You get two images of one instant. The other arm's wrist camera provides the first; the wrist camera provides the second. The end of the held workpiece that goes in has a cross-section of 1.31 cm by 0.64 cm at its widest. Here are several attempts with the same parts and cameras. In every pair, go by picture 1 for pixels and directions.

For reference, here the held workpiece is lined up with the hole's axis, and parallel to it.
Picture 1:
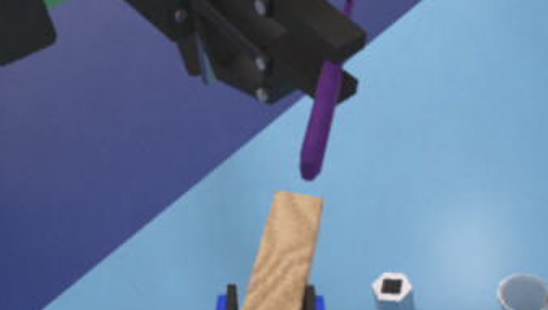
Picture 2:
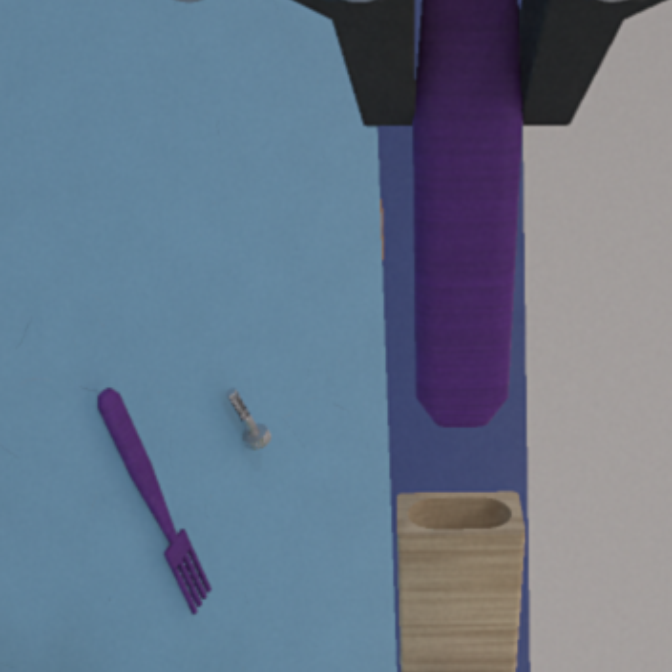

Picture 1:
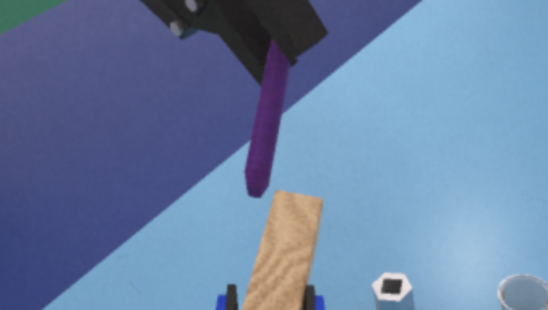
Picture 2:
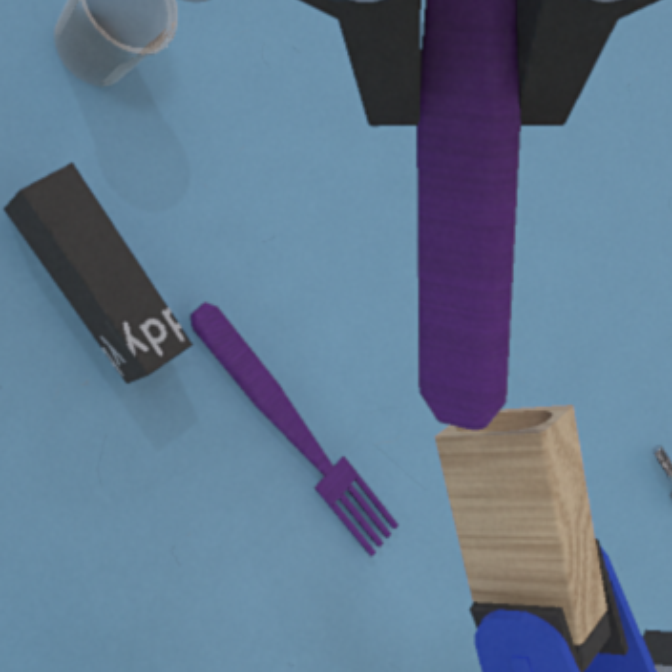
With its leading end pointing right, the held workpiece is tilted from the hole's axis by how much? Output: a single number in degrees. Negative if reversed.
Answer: 5
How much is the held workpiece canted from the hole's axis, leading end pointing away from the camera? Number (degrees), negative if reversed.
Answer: 16
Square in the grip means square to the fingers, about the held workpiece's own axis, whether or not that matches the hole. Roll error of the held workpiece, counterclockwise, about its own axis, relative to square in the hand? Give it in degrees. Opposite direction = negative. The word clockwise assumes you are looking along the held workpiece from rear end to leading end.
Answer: -29
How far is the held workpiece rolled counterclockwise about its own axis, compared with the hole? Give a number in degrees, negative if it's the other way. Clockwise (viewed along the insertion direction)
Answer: 1
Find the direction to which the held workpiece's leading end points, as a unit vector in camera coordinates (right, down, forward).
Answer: [-0.15, 0.93, -0.33]

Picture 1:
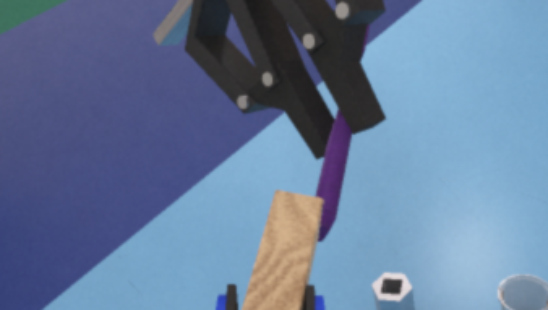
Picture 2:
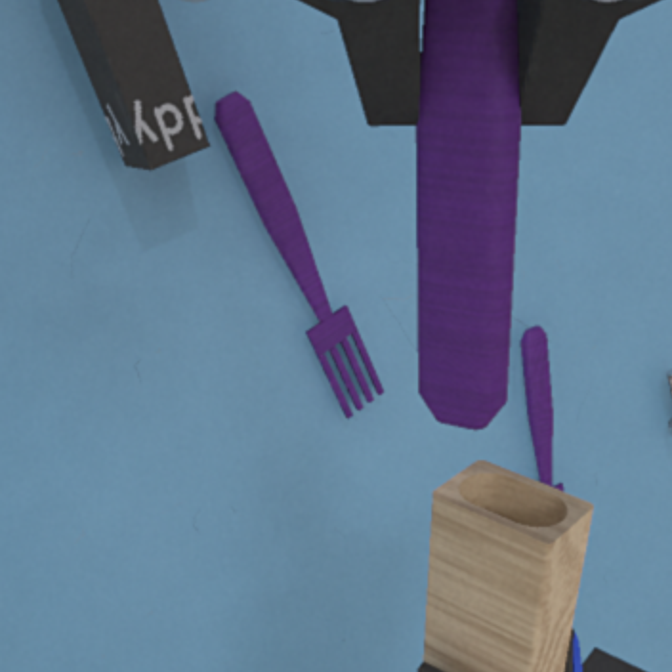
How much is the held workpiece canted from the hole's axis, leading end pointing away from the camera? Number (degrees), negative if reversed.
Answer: -3
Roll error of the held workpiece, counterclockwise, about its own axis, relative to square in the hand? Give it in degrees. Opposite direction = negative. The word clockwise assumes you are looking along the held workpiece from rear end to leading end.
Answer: -26
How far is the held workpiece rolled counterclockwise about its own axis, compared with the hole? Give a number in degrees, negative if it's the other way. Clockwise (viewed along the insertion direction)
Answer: 11
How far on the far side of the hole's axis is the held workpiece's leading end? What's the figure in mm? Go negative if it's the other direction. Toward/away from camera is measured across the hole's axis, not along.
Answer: 12.7
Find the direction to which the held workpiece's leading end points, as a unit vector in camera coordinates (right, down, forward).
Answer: [-0.20, 0.76, -0.62]

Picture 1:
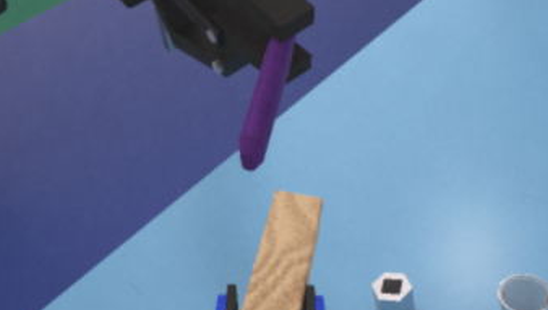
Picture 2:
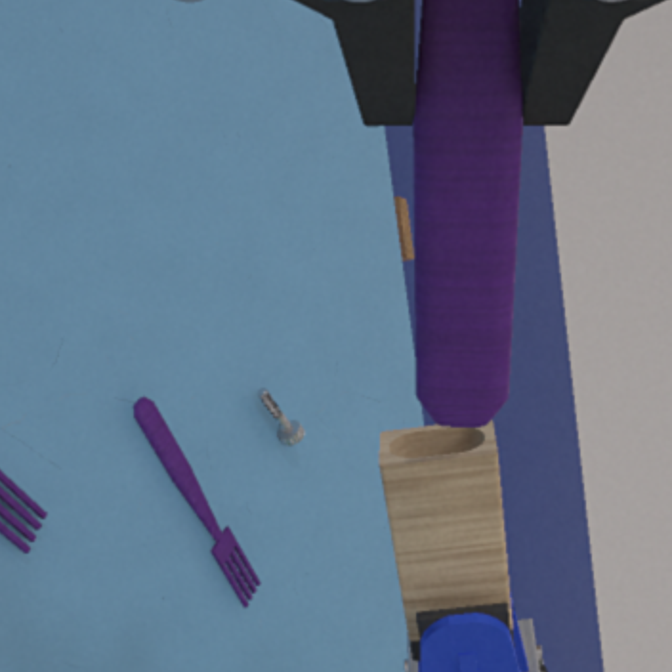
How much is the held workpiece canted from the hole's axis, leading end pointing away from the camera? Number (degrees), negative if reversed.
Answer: 7
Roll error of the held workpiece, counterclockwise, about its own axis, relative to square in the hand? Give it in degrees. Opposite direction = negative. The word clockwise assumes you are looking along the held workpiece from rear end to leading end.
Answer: -3
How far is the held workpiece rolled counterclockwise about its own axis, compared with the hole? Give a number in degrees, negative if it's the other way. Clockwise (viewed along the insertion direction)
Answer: -3
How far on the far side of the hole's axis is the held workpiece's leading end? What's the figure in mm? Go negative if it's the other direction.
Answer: -1.7
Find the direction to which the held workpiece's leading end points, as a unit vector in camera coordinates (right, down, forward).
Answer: [-0.20, 0.86, -0.47]

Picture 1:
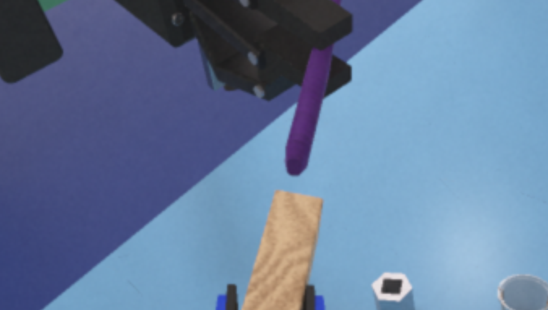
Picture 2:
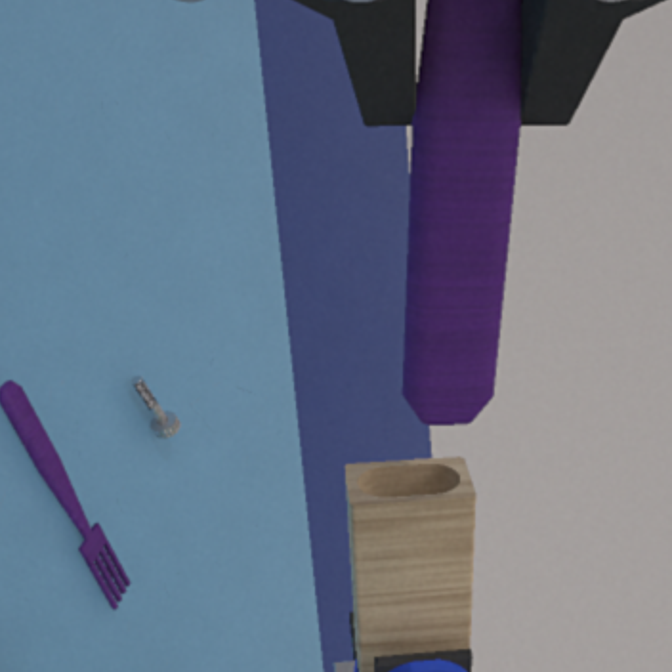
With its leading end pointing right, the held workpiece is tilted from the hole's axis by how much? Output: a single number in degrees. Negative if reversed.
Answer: 1
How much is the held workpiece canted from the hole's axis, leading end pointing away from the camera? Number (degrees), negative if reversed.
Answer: 3
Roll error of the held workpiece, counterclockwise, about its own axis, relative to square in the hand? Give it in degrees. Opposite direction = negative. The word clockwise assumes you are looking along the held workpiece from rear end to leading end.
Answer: 8
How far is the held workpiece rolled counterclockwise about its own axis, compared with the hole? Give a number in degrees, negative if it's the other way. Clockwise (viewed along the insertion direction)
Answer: 1
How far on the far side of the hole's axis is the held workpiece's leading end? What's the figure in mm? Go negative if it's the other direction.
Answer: -4.7
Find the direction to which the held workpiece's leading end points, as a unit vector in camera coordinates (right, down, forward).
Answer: [-0.20, 0.82, -0.53]
